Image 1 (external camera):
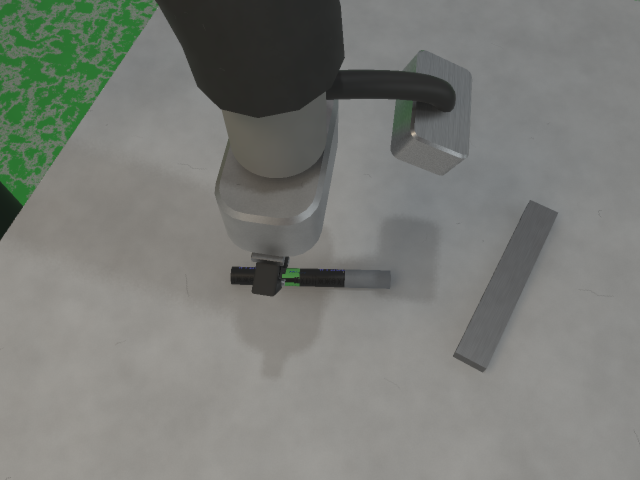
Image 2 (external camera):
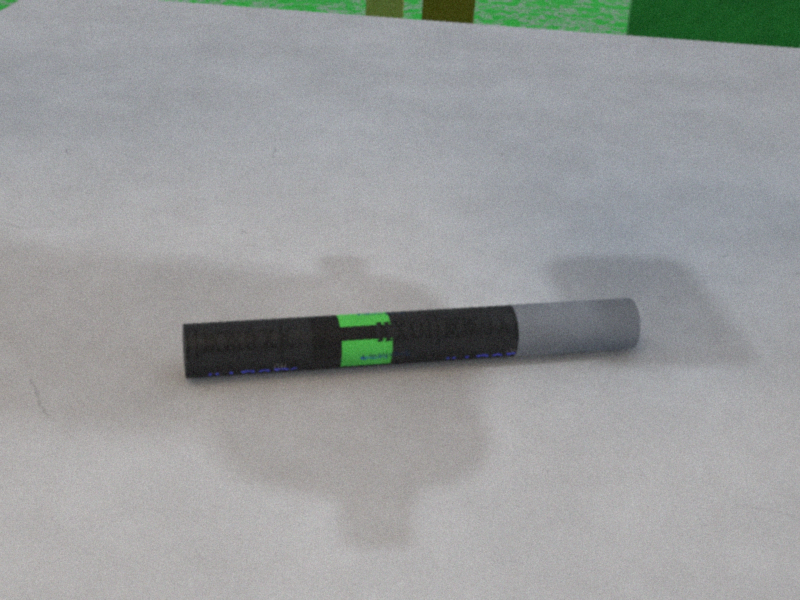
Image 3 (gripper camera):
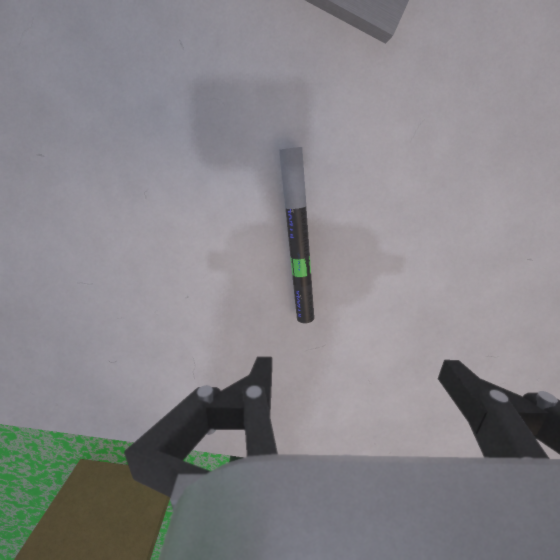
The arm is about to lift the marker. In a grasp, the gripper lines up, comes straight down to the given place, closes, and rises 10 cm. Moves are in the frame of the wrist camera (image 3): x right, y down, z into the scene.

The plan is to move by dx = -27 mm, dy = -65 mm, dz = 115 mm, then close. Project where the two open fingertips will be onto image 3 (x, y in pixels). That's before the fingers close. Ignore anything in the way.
(243, 241) and (323, 242)

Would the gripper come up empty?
No

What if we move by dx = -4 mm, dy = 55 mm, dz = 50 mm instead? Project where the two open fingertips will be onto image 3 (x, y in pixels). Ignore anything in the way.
(268, 435) and (382, 437)

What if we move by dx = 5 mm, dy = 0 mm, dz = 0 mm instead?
(284, 366) and (452, 369)

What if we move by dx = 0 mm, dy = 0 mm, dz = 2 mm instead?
(272, 365) and (437, 368)

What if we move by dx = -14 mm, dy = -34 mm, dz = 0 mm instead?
(237, 279) and (405, 282)
